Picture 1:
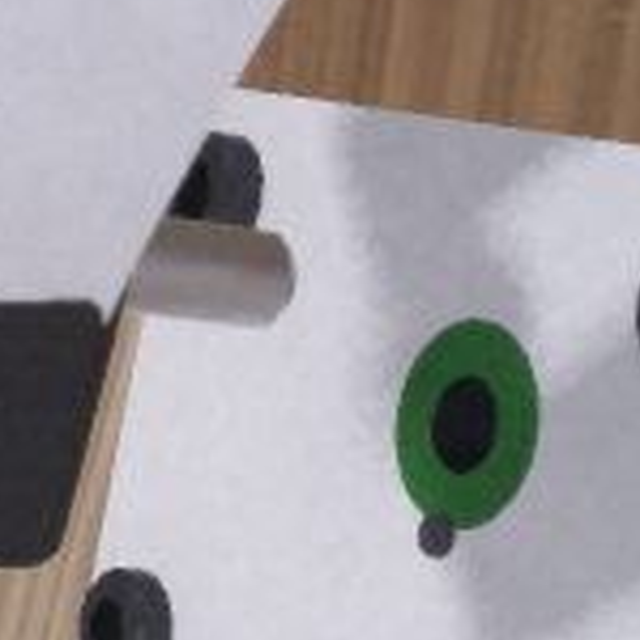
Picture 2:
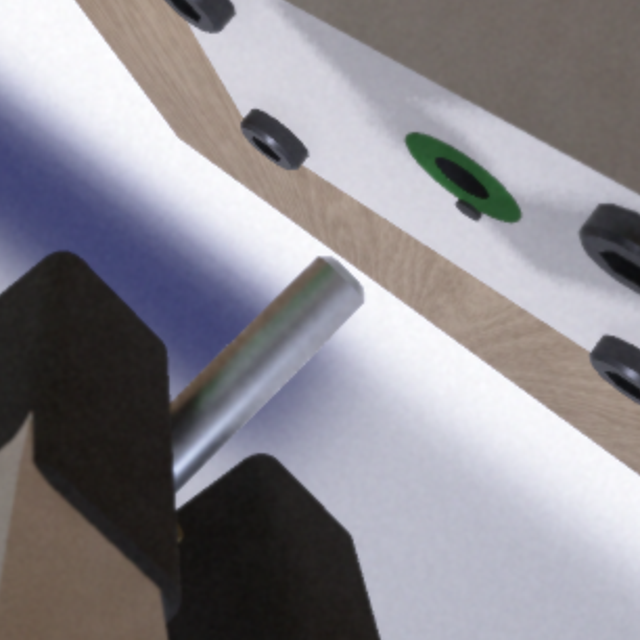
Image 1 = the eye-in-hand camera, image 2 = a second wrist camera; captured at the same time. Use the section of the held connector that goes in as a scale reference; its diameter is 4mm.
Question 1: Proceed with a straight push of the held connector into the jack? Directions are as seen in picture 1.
Not yet. Swing the held connector's back end 7° nearer to the camera, pivoting on its tip. Shift the held connector 4.9 mm toward the bottom of the picture. Then guide it straight in.
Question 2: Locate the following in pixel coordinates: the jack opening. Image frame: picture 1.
(464, 424)
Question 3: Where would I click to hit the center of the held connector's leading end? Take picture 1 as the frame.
(279, 282)
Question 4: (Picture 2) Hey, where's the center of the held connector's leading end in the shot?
(347, 272)
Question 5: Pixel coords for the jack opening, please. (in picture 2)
(461, 177)
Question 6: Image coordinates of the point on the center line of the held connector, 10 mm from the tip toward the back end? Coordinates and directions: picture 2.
(231, 388)
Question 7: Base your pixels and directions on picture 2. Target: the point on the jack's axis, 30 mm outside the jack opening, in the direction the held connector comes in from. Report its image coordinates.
(174, 547)
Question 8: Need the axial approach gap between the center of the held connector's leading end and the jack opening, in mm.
10.6
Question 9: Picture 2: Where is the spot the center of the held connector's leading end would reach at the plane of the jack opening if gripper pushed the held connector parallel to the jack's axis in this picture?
(449, 142)
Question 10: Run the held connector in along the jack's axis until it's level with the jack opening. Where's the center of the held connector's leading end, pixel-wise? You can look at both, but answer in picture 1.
(486, 311)
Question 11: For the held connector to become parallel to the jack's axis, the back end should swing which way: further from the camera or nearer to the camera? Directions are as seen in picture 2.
Nearer
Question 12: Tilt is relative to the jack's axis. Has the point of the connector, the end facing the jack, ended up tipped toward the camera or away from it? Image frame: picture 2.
Toward the camera
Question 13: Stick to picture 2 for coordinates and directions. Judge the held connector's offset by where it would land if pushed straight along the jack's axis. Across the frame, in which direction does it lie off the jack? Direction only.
left
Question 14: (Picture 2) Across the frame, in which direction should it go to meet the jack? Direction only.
right
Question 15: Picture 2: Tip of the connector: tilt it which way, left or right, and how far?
7° to the left
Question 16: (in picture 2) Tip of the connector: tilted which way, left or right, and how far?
7° to the right
